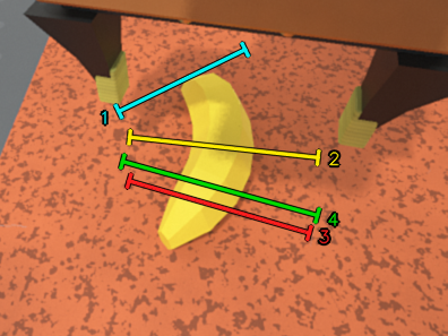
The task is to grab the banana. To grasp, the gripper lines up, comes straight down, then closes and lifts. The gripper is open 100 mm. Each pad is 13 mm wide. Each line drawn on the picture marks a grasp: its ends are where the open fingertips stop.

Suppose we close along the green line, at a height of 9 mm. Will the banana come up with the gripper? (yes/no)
yes
